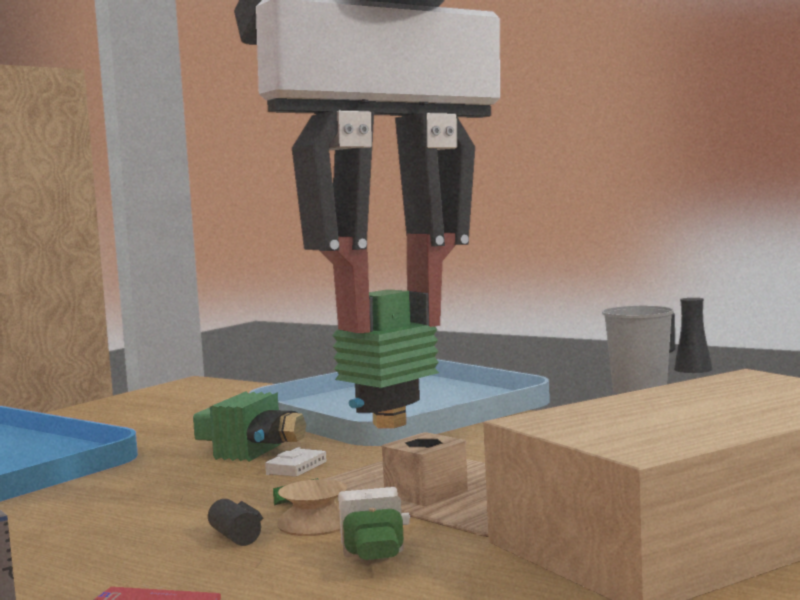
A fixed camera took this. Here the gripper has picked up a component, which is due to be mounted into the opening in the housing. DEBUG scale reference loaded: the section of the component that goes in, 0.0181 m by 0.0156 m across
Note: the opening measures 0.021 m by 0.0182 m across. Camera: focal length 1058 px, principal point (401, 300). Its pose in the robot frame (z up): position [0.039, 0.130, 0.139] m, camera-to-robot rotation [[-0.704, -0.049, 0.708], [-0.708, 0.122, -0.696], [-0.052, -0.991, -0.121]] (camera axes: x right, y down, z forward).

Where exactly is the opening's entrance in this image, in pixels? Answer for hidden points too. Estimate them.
(423, 442)

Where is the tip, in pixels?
(389, 424)

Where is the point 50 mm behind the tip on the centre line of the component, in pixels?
(384, 328)

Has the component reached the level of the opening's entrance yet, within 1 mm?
no

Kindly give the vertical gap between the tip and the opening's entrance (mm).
11.1 mm

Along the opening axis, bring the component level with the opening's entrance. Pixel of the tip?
(390, 445)

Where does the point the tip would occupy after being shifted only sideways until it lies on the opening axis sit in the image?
(422, 421)

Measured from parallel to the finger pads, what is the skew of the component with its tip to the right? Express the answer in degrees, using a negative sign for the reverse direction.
2

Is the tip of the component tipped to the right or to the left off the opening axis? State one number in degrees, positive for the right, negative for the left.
0

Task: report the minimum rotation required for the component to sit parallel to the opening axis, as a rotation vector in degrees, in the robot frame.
[0, 0, 0]

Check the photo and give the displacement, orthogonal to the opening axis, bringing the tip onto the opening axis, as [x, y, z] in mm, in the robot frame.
[-10.1, -13.8, 0.0]

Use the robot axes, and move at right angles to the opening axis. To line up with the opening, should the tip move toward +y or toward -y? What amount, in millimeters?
-y, 13.8 mm

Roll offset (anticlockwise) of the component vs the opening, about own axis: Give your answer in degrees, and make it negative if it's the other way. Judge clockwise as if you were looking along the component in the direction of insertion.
0
